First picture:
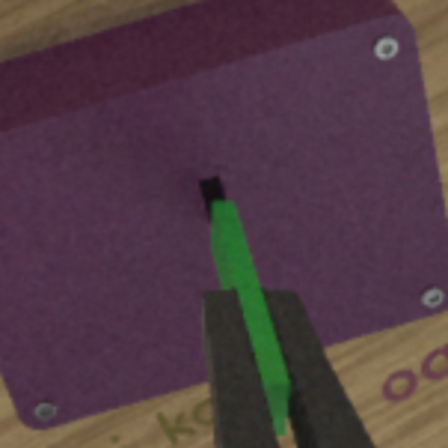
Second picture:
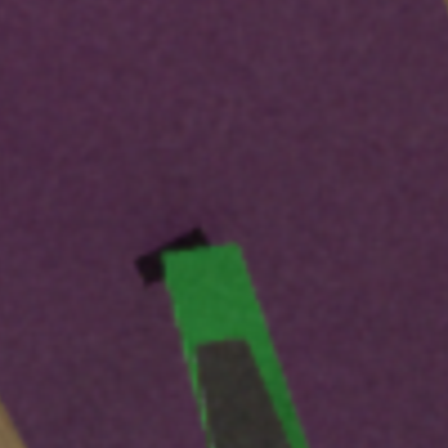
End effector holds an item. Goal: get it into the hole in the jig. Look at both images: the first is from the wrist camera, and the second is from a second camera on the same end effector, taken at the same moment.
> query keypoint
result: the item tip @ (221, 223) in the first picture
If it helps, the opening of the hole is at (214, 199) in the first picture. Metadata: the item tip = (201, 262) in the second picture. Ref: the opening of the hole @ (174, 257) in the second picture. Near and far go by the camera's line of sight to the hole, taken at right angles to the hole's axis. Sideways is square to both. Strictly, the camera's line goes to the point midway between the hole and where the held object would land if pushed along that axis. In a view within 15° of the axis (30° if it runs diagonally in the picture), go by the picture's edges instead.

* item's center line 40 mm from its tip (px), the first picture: (264, 375)
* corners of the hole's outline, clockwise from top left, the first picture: (198, 182), (219, 176), (230, 215), (209, 221)
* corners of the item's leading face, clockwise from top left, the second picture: (162, 254), (237, 243), (240, 271), (166, 281)
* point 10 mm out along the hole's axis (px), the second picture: (196, 295)
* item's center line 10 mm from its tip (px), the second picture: (216, 310)
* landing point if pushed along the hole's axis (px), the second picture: (193, 249)
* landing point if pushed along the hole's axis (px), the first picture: (216, 209)
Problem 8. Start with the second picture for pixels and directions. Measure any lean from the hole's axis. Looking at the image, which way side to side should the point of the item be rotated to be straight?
Left
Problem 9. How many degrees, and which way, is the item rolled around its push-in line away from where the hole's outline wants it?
16.7° clockwise.
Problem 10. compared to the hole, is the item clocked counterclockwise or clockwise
clockwise
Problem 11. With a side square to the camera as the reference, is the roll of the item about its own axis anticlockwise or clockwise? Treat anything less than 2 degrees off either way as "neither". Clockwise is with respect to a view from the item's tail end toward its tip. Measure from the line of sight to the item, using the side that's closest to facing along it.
clockwise
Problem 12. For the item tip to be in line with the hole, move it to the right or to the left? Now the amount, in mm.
left, 2.4 mm
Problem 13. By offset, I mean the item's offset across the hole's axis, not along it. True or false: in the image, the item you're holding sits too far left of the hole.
False
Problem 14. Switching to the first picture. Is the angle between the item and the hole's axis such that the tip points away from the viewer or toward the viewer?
away
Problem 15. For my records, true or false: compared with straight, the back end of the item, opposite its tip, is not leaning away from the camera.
True
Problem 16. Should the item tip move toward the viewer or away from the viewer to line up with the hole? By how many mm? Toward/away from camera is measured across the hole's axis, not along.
toward, 2.4 mm
